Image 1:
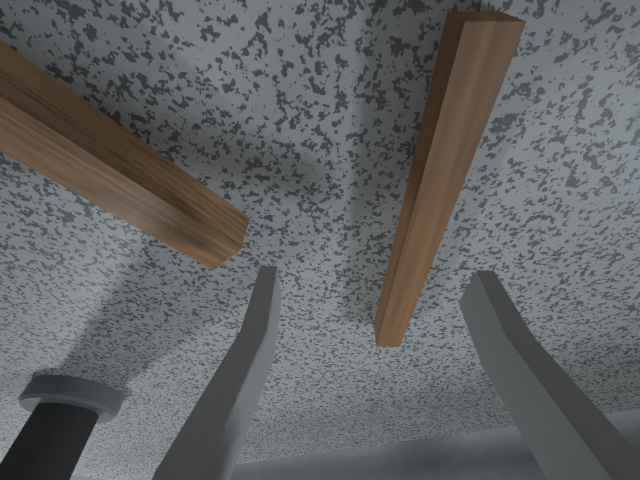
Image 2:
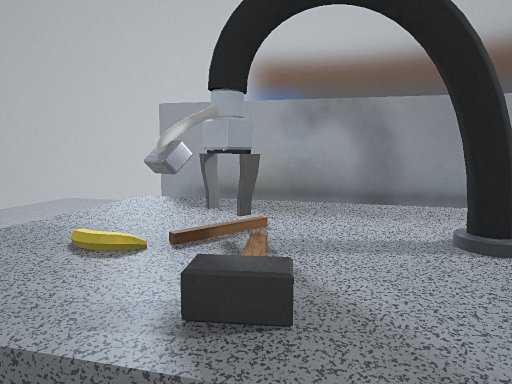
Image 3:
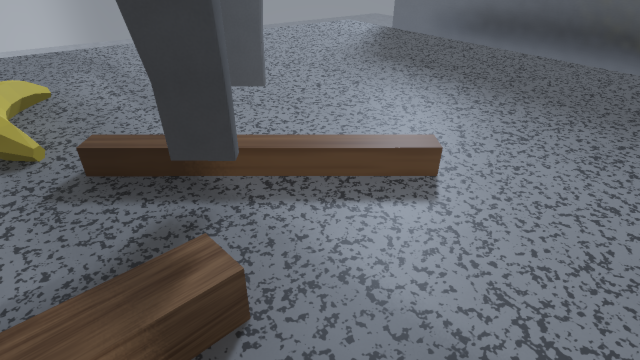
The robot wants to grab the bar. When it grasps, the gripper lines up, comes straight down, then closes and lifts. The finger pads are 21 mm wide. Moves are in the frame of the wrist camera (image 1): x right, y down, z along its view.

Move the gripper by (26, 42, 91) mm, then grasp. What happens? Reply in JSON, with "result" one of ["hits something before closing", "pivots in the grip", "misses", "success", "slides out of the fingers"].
{"result": "success"}
